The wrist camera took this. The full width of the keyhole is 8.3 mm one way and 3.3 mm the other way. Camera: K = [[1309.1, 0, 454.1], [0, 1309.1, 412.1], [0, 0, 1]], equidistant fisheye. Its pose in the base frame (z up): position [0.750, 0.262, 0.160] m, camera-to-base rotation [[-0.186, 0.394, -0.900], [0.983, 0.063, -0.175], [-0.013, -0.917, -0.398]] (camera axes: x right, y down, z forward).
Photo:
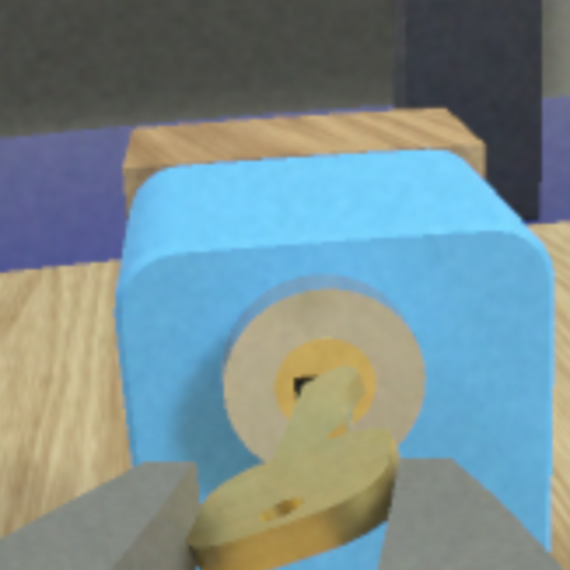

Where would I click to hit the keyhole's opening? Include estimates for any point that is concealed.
(325, 386)
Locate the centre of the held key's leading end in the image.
(339, 377)
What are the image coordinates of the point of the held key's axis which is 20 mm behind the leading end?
(321, 431)
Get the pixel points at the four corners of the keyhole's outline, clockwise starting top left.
(293, 377), (355, 372), (356, 395), (295, 400)
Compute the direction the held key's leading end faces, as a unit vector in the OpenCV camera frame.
[0.01, -0.31, 0.95]
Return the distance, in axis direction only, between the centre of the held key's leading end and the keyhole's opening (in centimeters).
1.56 cm
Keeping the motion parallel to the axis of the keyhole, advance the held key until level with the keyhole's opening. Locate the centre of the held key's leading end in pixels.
(326, 334)
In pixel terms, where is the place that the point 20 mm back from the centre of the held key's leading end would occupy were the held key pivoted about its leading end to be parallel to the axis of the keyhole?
(360, 446)
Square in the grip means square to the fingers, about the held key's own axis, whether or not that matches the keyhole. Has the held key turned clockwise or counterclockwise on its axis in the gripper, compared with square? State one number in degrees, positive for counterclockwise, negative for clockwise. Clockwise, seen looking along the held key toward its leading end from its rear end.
+19
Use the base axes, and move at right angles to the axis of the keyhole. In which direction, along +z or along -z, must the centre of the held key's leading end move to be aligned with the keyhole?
-z
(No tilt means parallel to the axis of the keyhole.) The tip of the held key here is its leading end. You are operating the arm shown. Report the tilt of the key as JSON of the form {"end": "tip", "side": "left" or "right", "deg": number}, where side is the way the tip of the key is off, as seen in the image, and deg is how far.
{"end": "tip", "side": "right", "deg": 10}
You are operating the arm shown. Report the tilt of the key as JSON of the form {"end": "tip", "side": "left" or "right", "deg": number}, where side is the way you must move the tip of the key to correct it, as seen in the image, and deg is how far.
{"end": "tip", "side": "left", "deg": 10}
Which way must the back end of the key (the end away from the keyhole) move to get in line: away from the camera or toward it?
Away from the camera
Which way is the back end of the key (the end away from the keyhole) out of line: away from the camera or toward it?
Toward it
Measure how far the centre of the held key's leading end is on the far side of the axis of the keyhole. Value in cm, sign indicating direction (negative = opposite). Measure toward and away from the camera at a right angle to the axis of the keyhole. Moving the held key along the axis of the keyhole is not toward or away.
-0.70
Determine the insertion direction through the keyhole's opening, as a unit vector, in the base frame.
[-0.93, -0.37, 0.00]
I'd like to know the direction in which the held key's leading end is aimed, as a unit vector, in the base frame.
[-0.98, -0.17, -0.09]
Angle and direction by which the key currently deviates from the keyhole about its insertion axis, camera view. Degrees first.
19° counterclockwise
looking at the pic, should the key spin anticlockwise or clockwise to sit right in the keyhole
clockwise
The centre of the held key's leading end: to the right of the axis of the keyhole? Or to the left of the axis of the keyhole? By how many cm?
Right, 0.20 cm
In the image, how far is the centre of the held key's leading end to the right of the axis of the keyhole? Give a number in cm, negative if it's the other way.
+0.20
